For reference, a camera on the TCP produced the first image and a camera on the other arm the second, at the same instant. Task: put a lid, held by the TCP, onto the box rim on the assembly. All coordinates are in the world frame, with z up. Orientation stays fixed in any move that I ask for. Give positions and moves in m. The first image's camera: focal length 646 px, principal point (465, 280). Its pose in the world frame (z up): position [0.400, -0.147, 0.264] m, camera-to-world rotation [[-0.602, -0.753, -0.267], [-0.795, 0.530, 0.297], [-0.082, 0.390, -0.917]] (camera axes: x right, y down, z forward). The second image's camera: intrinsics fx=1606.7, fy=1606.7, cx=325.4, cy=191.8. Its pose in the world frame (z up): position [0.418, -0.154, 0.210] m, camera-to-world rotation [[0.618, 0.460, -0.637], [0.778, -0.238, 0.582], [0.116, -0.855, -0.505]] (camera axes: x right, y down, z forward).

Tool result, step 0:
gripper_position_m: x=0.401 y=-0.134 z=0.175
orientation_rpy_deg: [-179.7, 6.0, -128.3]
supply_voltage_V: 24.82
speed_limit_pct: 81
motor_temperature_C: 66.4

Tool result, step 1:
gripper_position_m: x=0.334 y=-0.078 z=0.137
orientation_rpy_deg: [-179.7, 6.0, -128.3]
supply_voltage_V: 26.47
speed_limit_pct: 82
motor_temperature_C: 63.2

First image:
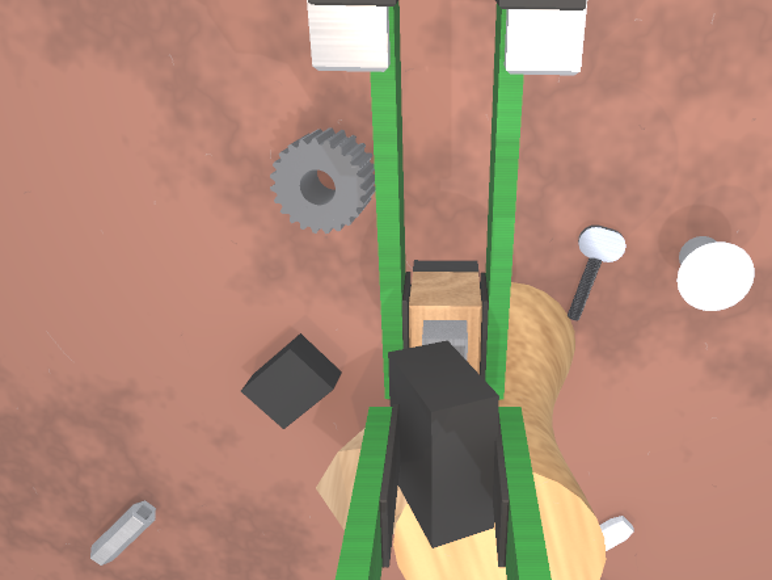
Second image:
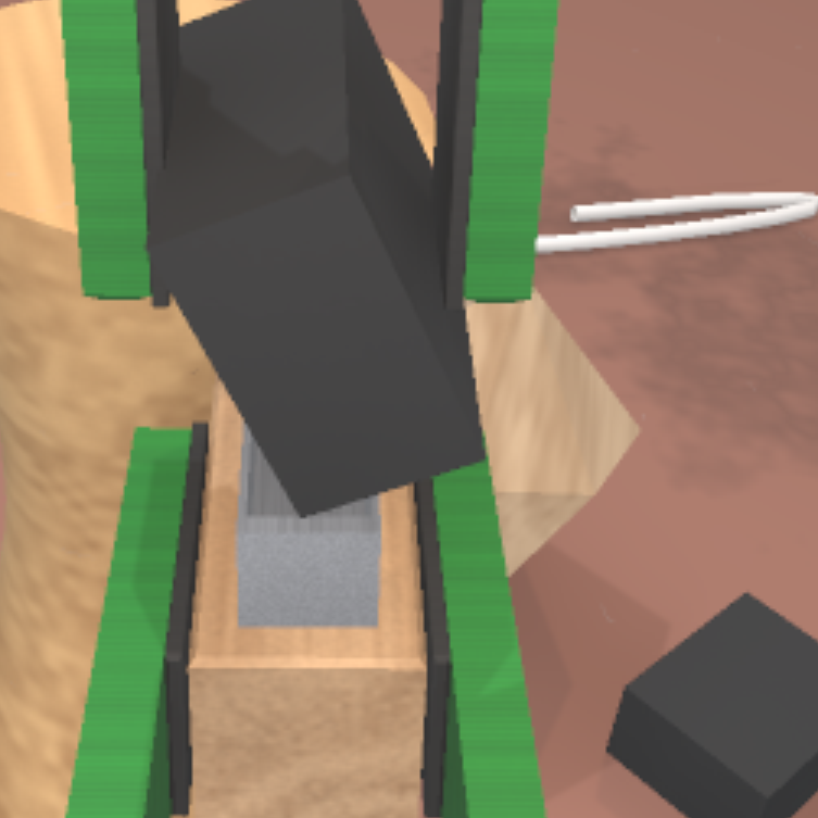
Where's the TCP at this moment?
x=0.334 y=-0.078 z=0.137
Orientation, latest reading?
[-179.7, 6.0, -128.3]
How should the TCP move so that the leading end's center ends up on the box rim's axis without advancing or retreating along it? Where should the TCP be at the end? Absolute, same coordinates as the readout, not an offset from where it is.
x=0.331 y=-0.084 z=0.136
